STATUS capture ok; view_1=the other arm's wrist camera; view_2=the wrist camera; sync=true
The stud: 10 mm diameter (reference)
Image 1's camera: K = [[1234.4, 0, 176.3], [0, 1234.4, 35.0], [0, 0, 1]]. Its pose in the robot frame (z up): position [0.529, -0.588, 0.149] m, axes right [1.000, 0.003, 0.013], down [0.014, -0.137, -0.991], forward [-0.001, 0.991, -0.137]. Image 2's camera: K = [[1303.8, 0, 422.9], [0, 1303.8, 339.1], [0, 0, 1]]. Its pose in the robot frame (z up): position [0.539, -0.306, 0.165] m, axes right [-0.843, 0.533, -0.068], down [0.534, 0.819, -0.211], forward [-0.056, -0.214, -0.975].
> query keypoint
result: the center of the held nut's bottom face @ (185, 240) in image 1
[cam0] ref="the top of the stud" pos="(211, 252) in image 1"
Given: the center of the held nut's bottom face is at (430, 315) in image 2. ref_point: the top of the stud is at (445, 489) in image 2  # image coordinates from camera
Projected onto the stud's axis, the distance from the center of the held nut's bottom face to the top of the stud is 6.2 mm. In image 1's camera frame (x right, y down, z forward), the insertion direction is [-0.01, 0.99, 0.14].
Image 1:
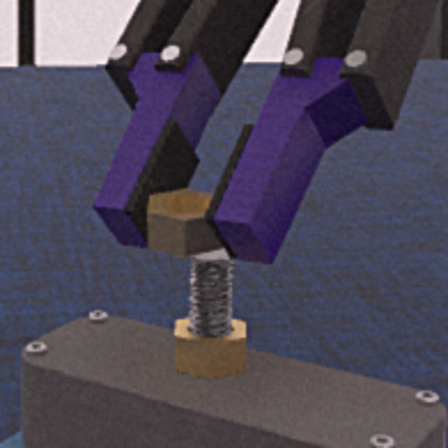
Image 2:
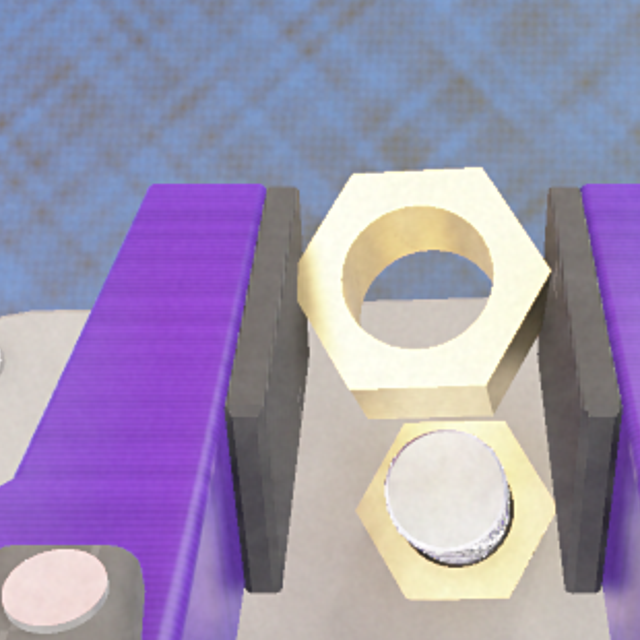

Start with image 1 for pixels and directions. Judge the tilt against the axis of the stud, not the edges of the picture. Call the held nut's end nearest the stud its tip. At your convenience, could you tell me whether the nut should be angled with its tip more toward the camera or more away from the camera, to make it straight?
Toward

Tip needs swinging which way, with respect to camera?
Toward the camera.

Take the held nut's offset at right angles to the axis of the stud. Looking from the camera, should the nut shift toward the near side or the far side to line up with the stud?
Far side

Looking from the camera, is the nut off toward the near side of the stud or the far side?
Near side

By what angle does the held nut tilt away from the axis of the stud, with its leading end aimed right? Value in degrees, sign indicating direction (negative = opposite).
1
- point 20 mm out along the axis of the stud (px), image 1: (213, 166)
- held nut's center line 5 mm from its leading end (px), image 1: (185, 219)
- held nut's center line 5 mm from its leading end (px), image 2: (422, 293)
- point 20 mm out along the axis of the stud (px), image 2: (429, 458)
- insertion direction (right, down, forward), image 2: [0.07, 0.21, 0.98]
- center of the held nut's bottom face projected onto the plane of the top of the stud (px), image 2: (435, 333)
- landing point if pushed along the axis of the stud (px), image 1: (185, 268)
